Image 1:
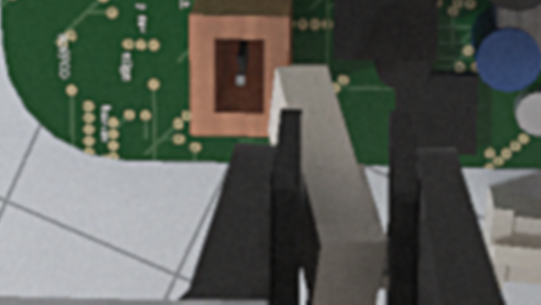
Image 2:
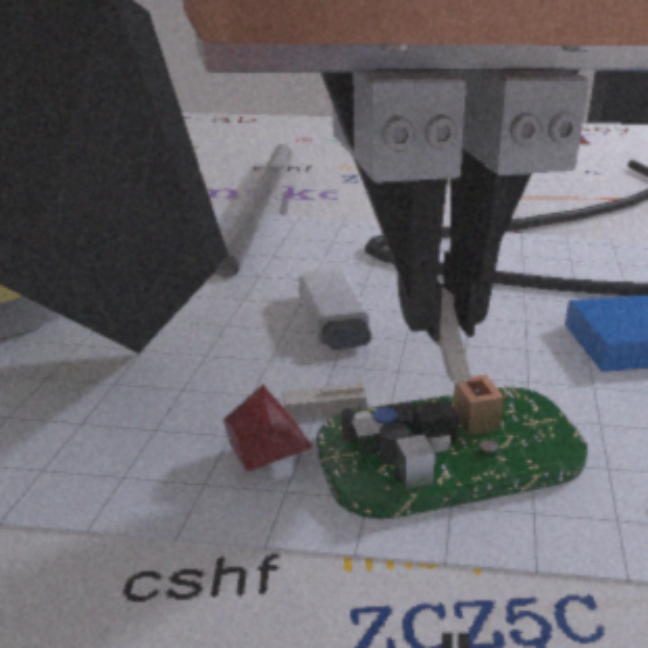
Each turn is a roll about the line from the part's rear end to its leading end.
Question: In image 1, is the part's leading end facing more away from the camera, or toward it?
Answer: Away

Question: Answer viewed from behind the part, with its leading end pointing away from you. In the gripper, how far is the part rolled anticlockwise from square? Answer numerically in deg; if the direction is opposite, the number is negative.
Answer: -6.1
